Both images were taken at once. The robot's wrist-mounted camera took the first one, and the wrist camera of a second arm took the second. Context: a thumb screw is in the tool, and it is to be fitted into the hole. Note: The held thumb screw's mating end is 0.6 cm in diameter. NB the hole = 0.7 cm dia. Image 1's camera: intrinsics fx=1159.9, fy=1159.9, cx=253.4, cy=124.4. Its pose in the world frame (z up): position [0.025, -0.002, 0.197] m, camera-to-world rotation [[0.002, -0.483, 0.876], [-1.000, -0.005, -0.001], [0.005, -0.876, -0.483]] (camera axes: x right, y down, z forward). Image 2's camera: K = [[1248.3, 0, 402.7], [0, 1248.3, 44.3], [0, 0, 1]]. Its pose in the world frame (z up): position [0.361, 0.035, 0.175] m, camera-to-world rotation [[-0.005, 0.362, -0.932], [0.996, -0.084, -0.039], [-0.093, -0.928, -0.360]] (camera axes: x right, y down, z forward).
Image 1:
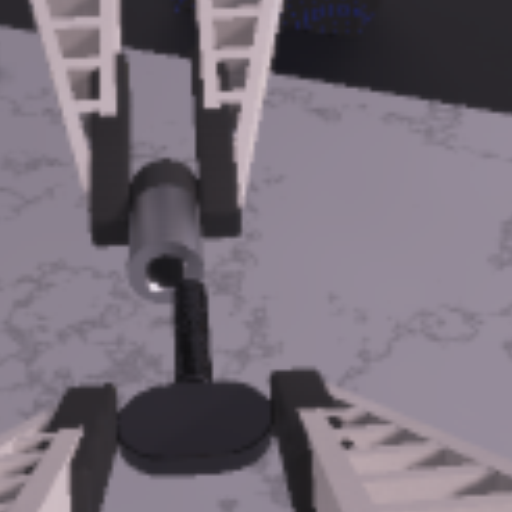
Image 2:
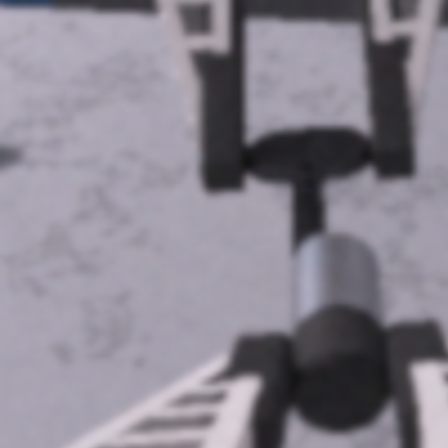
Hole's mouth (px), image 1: [165, 273]
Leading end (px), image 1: [190, 291]
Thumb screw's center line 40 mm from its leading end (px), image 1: [196, 455]
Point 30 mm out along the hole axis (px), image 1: [166, 383]
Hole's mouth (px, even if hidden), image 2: [336, 270]
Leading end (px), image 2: [308, 252]
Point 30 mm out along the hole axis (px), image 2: [332, 177]
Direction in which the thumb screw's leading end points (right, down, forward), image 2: [0.07, 0.38, -0.92]
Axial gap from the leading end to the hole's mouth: 6 mm
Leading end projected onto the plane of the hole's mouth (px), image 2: [308, 273]
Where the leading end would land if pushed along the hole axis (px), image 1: [189, 272]
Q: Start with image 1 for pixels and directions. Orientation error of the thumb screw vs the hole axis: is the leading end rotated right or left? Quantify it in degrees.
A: 0°
